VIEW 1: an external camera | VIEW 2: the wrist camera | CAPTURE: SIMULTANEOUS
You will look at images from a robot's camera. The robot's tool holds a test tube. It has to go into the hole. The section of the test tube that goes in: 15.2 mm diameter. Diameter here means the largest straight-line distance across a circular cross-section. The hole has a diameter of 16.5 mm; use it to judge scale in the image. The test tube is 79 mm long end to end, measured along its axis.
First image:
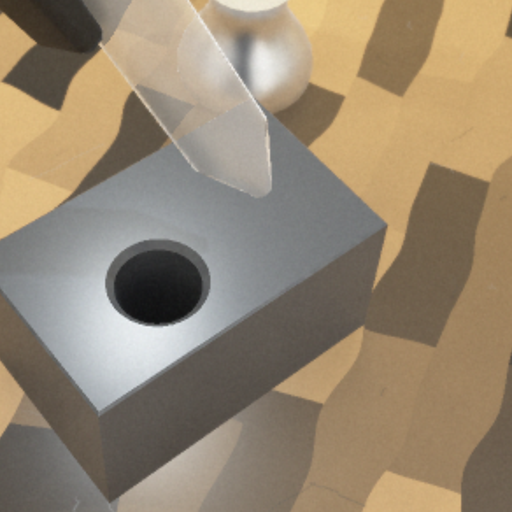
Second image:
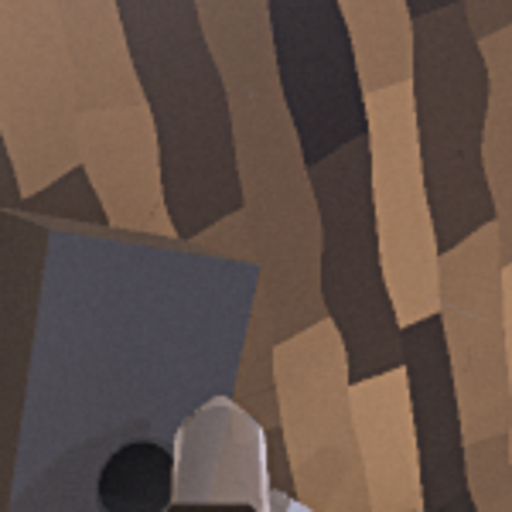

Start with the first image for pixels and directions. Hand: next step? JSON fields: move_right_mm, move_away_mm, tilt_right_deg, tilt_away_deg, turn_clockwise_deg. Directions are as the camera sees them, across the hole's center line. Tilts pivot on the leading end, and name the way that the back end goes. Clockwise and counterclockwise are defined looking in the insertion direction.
{"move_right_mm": -18.4, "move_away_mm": -9.5, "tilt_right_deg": 29, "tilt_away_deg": -5, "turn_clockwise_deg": 0}
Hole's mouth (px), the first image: (158, 281)
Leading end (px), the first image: (262, 189)
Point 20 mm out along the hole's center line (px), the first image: (155, 217)
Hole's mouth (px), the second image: (141, 485)
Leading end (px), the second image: (219, 404)
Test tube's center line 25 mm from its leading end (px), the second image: (219, 483)
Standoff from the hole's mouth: 16.5 mm
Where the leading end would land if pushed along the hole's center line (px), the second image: (181, 383)
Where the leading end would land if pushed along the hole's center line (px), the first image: (257, 242)
